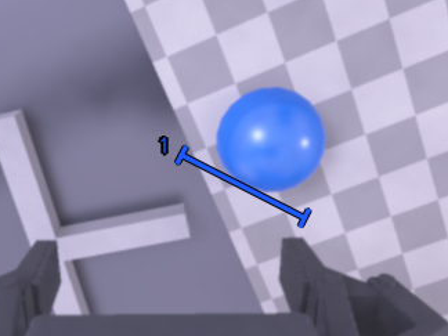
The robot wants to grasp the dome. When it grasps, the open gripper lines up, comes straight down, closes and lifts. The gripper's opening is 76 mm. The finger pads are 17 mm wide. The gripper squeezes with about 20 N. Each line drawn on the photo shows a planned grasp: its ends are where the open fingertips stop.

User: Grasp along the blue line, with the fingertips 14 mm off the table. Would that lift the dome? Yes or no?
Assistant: No
